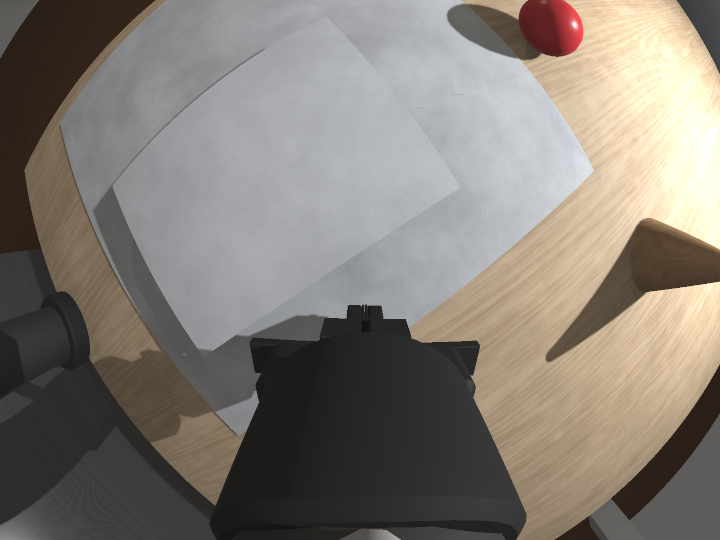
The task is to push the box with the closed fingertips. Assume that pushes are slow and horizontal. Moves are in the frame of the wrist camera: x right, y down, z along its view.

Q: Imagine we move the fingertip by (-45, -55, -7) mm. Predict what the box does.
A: It slides along with almost no turn.
